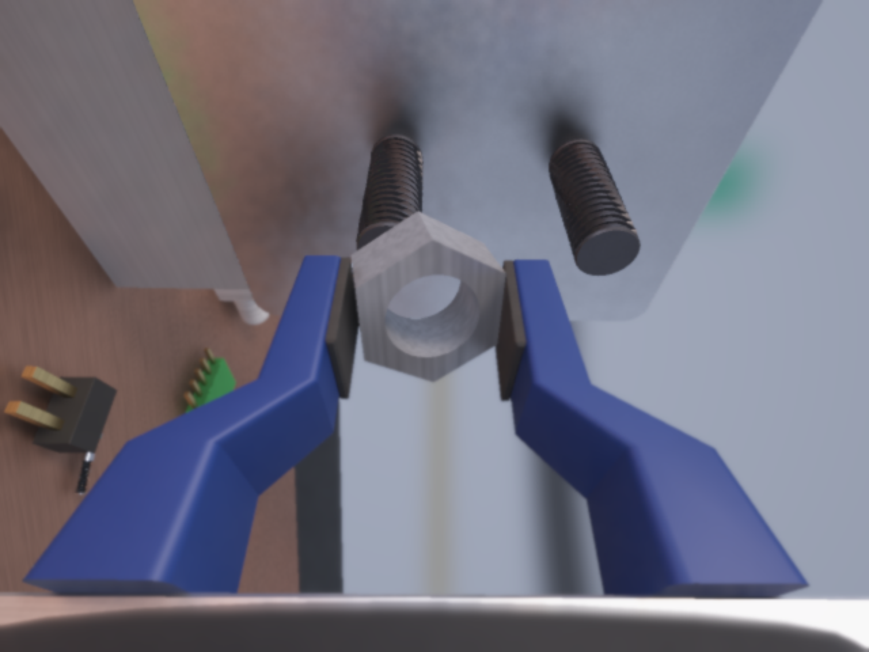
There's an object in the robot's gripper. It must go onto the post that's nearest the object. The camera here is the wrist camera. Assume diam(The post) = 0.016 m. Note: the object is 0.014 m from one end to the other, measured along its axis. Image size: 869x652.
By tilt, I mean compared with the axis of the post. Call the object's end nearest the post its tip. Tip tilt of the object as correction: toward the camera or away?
As correction, the tip should be tilted 18° toward the camera.
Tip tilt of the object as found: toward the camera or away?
As found, the tip is tilted 18° away from the camera.
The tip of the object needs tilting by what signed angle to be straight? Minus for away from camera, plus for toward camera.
+18°
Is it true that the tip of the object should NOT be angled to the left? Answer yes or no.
yes
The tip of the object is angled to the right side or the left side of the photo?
It is angled to the left side.
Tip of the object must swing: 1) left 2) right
2
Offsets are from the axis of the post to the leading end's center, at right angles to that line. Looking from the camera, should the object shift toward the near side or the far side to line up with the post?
Far side
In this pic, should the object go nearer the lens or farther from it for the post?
Farther
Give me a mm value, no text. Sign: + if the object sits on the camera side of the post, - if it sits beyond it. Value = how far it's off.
9
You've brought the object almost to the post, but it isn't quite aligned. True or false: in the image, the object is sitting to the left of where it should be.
False
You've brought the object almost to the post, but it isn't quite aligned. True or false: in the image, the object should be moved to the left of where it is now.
True
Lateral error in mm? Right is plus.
7 mm
